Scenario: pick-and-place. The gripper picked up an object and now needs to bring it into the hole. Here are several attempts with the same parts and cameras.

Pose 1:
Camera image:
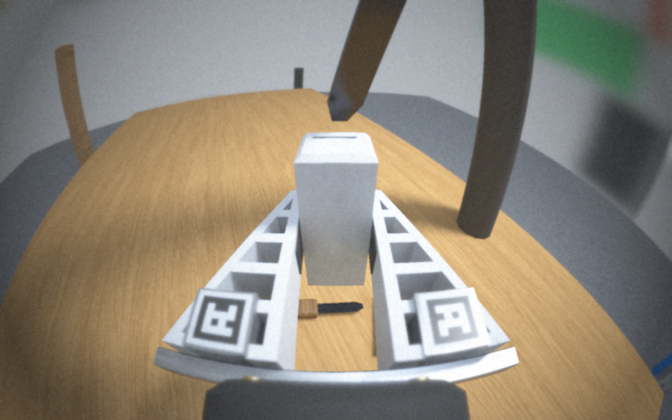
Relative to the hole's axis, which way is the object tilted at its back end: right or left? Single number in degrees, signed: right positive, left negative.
+15
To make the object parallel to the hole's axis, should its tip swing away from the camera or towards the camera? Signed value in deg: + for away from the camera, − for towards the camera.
-20
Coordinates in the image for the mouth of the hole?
[334, 136]
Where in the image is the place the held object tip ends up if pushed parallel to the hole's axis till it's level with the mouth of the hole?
[339, 126]

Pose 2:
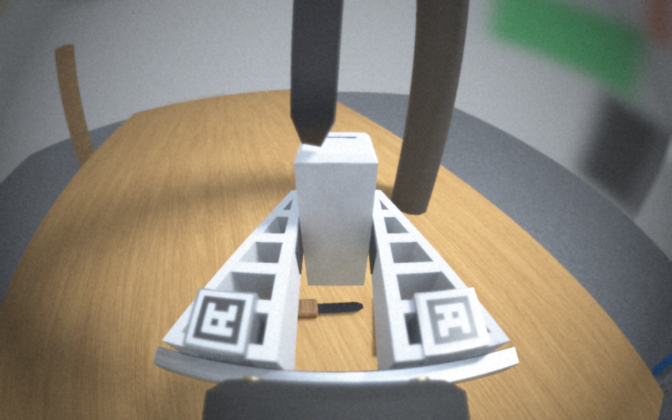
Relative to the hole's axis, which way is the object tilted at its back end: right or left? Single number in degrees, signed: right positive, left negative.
+4
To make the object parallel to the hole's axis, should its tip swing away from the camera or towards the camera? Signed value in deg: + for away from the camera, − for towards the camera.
+1
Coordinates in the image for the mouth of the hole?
[334, 136]
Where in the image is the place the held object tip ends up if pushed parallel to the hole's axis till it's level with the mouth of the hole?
[311, 150]

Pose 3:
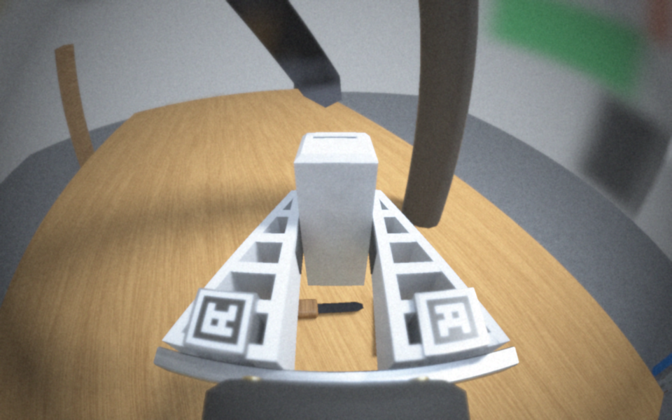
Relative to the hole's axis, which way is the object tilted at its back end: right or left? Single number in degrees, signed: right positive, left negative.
-29
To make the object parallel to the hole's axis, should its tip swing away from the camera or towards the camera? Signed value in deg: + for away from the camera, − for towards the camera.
-19
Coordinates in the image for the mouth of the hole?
[334, 136]
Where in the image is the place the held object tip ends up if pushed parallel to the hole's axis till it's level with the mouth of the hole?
[333, 131]

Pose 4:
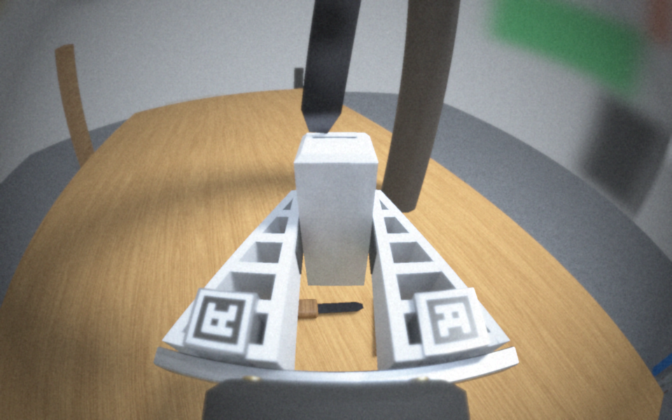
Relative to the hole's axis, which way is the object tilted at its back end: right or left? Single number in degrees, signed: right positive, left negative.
+8
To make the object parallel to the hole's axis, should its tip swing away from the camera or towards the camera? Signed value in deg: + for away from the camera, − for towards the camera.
-2
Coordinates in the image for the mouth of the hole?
[334, 136]
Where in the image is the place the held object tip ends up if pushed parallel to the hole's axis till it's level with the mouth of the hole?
[318, 134]

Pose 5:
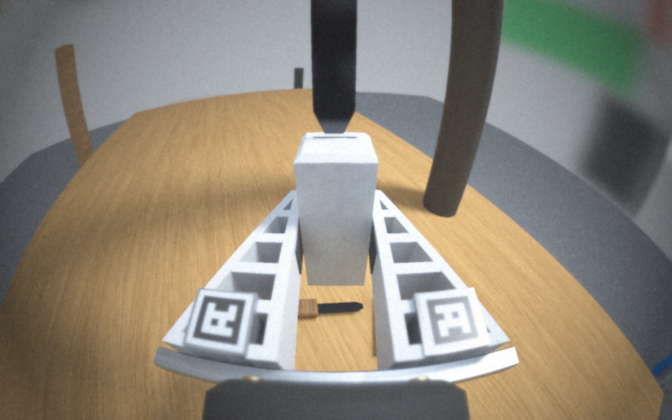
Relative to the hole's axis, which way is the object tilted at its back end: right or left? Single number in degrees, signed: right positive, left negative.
0
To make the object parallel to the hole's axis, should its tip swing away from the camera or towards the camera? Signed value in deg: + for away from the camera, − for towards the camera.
0
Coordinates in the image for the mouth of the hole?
[334, 136]
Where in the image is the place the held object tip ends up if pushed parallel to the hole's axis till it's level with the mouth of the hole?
[334, 136]

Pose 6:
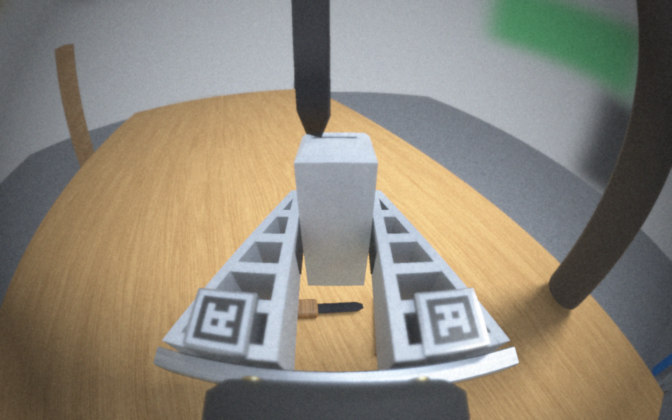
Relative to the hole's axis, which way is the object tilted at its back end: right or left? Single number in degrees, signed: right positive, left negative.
0
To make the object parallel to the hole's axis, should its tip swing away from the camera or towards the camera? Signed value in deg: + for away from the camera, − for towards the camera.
-1
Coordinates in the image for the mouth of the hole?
[334, 136]
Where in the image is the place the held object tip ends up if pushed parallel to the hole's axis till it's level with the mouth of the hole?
[313, 136]
